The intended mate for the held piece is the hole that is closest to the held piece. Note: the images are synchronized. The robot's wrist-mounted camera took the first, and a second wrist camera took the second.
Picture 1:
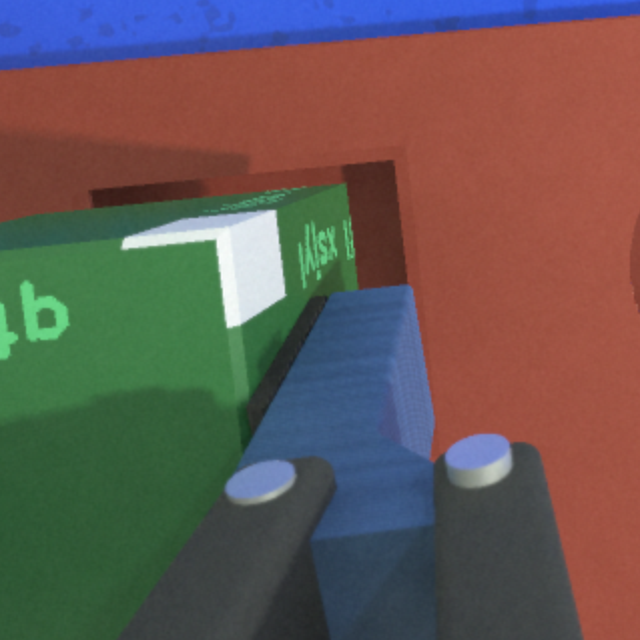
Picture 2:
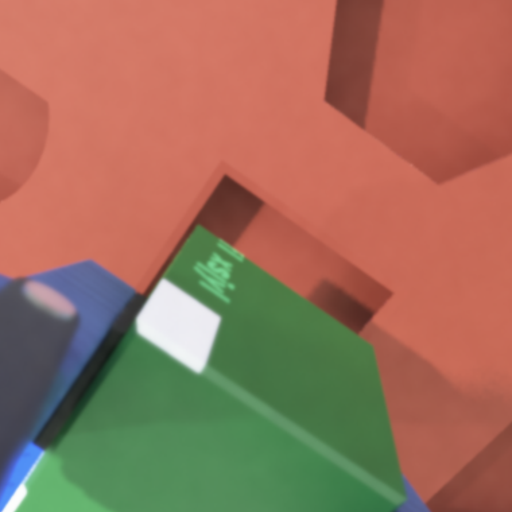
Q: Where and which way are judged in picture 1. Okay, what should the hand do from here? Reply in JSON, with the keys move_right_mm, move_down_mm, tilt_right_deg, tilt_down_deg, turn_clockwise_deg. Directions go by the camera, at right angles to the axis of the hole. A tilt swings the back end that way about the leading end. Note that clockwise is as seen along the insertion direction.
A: {"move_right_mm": -1.5, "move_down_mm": 1.9, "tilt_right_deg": 0, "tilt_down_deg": 0, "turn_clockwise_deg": 0}
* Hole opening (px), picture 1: [258, 320]
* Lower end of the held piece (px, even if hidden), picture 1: [213, 342]
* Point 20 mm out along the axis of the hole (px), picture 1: [204, 355]
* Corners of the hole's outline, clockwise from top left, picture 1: [85, 190], [392, 160], [424, 444], [123, 482]
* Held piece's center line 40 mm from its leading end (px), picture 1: [40, 452]
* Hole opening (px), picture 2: [250, 313]
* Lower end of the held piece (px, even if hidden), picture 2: [227, 360]
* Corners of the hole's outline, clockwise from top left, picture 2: [224, 174], [395, 294], [273, 434], [117, 330]
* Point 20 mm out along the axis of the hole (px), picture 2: [241, 356]
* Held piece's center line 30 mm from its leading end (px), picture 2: [200, 461]
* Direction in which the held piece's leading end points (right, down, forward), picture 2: [0.13, -0.35, 0.93]
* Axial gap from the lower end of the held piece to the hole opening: 21 mm
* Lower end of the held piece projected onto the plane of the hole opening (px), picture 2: [239, 315]
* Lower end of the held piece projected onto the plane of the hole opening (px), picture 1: [269, 306]

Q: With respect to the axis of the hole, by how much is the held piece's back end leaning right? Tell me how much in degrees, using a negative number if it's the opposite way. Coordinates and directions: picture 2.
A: 0

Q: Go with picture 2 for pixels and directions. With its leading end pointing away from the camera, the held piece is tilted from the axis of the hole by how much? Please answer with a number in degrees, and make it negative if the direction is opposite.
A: 0

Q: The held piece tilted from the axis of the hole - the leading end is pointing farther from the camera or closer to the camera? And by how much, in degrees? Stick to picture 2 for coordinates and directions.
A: 0°
